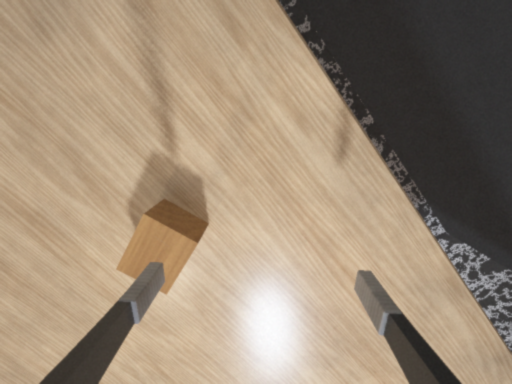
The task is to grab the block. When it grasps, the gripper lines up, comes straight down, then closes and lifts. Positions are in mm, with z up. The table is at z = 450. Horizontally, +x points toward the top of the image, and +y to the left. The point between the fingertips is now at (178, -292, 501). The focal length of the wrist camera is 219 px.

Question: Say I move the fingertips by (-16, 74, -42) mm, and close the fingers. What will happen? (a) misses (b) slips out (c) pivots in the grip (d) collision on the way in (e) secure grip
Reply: e

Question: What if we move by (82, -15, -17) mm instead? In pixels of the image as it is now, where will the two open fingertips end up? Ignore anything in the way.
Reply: (187, 120) and (392, 125)

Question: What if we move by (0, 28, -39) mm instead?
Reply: (150, 237) and (295, 242)

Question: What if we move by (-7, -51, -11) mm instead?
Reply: (255, 272) and (432, 279)

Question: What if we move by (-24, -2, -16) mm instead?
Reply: (182, 286) and (343, 293)
